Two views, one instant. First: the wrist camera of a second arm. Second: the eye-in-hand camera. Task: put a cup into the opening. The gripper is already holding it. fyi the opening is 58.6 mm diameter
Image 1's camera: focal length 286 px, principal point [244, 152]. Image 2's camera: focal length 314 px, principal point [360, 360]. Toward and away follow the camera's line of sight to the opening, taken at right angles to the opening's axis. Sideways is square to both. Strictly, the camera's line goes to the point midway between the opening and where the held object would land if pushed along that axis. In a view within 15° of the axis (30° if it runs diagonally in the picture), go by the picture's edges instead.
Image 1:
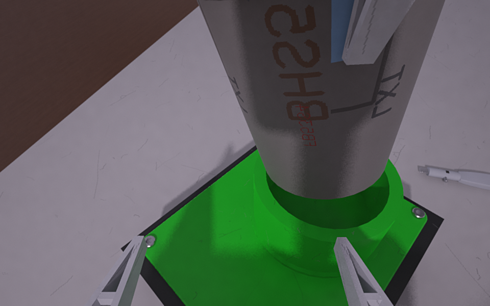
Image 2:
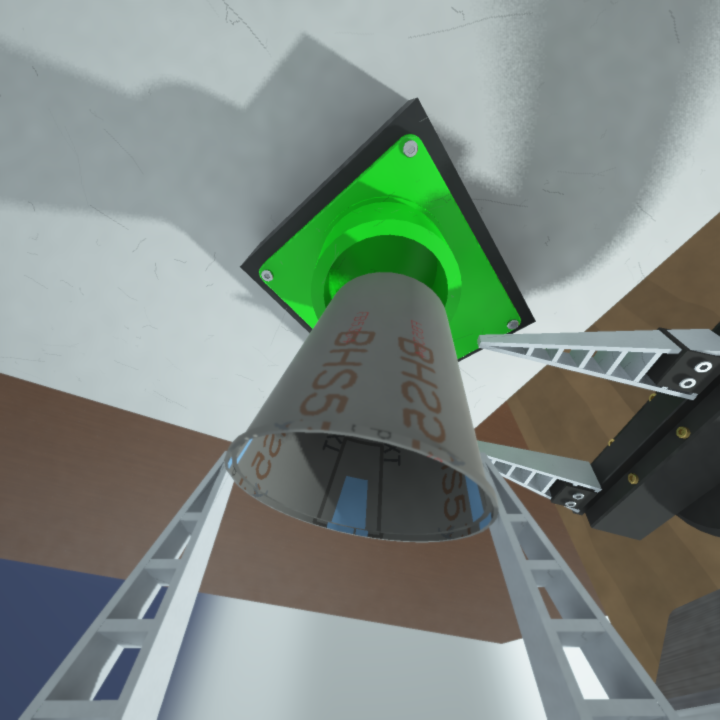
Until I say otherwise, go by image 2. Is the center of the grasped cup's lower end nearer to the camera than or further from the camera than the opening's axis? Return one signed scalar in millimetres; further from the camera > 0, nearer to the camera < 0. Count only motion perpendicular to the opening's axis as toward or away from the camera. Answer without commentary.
4.7
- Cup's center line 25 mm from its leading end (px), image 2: [379, 365]
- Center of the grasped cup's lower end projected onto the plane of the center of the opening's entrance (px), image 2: [385, 307]
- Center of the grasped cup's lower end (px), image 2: [386, 324]
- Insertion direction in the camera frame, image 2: [0.03, -0.62, 0.79]
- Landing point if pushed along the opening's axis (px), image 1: [316, 176]
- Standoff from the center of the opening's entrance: 15.6 mm
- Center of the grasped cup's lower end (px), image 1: [321, 154]
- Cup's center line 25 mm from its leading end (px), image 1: [320, 106]
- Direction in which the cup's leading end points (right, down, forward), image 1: [0.20, 0.76, 0.62]
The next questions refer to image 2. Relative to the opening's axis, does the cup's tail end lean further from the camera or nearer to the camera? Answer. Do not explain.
Further
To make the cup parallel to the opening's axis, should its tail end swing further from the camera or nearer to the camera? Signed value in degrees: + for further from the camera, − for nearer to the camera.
-8
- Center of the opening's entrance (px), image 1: [325, 174]
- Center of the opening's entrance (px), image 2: [385, 298]
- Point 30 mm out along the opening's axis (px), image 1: [338, 129]
